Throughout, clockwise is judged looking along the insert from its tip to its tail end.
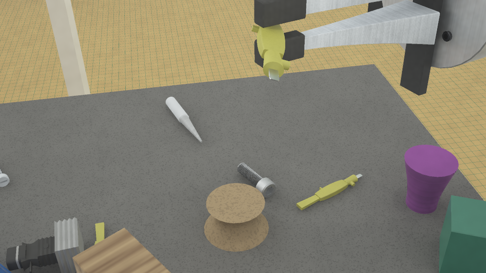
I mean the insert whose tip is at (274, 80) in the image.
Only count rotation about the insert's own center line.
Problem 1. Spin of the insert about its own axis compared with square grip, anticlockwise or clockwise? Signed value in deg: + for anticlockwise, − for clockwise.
-18
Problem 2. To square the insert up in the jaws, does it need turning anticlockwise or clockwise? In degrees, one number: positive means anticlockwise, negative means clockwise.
18
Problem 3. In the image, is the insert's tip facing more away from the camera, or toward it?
Toward
